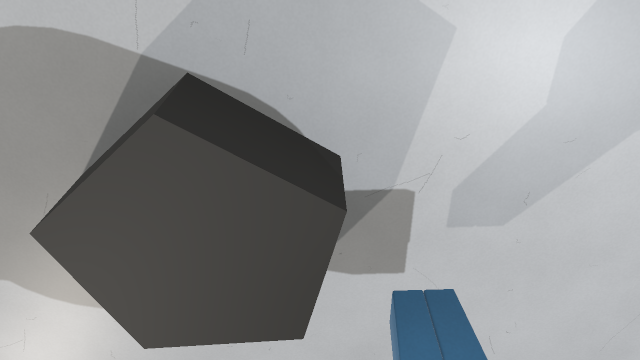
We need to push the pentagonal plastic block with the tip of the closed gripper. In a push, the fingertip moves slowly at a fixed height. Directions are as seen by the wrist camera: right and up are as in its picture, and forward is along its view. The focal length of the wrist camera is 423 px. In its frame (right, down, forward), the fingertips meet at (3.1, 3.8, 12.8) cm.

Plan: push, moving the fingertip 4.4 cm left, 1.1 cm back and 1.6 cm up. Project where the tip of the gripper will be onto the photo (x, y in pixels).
(271, 261)

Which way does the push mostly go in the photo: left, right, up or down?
left

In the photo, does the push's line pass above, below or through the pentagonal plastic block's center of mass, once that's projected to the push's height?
Through it

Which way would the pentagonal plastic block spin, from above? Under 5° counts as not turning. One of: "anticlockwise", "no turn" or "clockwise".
no turn

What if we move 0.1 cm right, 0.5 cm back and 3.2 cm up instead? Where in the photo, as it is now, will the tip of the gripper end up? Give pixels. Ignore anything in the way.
(428, 203)

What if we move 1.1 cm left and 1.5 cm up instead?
(383, 258)

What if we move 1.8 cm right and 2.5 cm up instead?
(479, 222)
